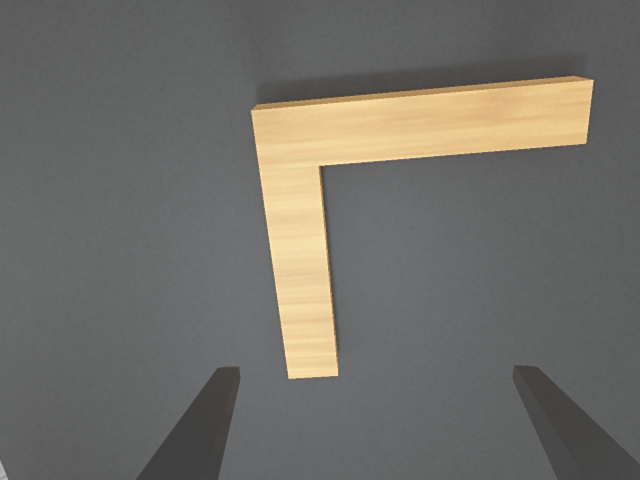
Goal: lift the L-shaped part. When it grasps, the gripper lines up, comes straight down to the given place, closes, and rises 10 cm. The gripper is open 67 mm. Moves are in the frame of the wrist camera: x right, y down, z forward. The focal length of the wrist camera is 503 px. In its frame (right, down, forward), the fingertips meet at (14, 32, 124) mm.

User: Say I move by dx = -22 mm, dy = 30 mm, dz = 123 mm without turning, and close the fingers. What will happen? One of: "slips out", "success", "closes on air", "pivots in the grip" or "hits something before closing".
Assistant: success

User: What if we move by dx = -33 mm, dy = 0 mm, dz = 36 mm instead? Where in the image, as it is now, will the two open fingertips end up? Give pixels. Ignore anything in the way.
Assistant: (153, 342) and (364, 341)

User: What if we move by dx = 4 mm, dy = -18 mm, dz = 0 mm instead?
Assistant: (255, 300) and (528, 298)

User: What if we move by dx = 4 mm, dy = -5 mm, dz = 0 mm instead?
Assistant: (257, 352) and (531, 351)

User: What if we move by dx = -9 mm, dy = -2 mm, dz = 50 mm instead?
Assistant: (237, 329) and (431, 328)

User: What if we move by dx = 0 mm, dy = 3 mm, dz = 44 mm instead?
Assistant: (260, 345) and (461, 344)

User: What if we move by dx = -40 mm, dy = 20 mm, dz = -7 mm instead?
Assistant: (63, 464) and (349, 464)

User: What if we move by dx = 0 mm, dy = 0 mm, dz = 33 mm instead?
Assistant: (256, 344) and (472, 343)

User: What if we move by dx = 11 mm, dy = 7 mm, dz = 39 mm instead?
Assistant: (291, 363) and (499, 362)
